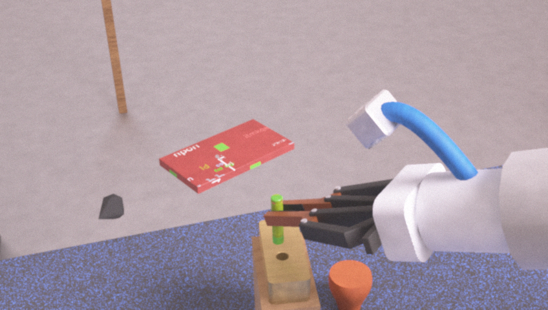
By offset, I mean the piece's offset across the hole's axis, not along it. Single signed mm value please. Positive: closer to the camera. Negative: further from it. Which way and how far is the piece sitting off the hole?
-4.4
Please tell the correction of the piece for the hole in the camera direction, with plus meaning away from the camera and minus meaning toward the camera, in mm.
-4.4 mm
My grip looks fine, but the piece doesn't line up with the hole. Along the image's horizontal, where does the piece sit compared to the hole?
To the left of it.
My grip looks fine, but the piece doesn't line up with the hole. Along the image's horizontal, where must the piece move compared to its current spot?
To the right of it.
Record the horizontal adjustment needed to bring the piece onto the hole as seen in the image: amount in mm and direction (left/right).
3.3 mm right
